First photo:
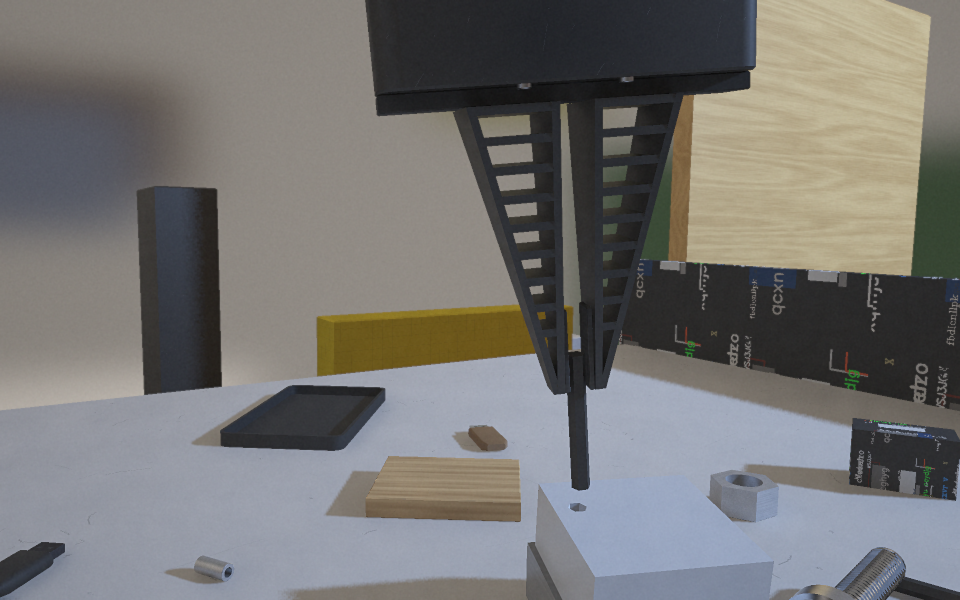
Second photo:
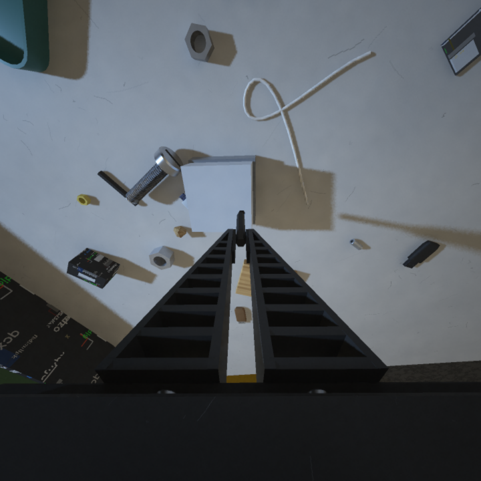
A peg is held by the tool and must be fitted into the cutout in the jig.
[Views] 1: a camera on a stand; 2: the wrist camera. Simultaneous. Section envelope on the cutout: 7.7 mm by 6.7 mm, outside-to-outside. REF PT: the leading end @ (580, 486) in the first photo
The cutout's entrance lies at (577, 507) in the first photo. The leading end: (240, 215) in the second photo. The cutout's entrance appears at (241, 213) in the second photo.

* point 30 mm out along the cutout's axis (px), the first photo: (582, 435)
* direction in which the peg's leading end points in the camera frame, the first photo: [0.07, 0.97, 0.23]
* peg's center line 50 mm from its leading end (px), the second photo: (240, 240)
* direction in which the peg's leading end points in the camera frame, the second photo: [0.00, -0.49, 0.87]
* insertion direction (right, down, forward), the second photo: [0.11, -0.48, 0.87]
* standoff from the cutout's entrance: 10 mm
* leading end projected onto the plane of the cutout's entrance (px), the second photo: (241, 211)
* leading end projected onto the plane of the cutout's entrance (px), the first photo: (579, 509)
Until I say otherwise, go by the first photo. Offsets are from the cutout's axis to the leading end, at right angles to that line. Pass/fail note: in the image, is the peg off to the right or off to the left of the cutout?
Off to the right
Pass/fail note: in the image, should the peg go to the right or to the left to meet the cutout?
To the left
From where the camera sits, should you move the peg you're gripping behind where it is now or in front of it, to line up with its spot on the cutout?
Behind
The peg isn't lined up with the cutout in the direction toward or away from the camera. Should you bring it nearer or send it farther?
Farther
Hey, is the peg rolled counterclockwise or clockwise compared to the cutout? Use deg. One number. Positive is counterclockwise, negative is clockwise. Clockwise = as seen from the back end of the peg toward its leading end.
-2
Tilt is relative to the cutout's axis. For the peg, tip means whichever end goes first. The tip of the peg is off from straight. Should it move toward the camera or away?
toward
